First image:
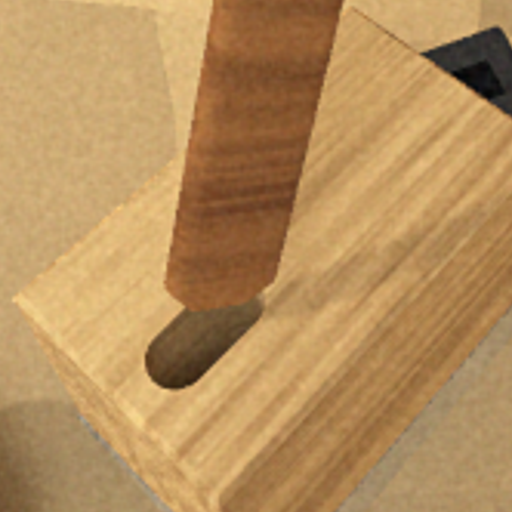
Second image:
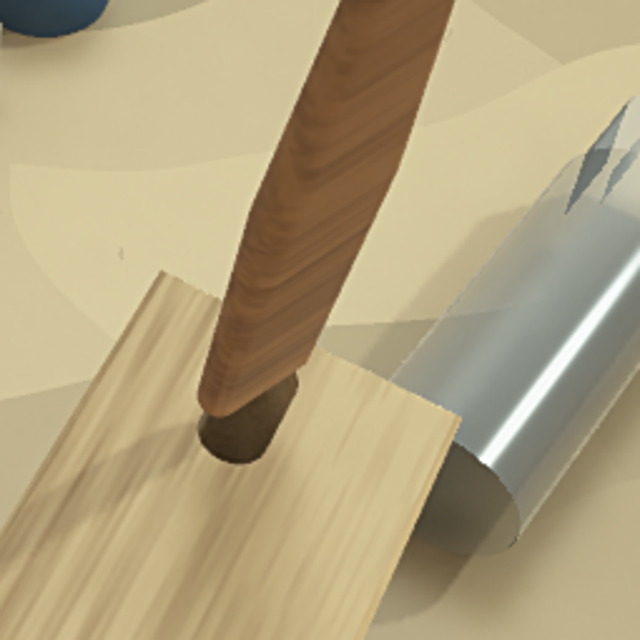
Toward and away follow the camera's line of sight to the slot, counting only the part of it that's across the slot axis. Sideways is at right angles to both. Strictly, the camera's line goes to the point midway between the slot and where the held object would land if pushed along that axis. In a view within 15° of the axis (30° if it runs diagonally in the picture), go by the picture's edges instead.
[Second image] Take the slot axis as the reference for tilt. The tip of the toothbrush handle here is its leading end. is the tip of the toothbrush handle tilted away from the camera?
yes

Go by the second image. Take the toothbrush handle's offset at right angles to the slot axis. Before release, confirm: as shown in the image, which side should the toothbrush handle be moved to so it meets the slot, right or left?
Right

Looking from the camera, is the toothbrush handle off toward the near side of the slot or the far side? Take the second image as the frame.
Near side

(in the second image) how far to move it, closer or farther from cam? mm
farther, 2 mm

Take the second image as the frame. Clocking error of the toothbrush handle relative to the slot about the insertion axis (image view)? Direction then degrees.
CW 28 deg
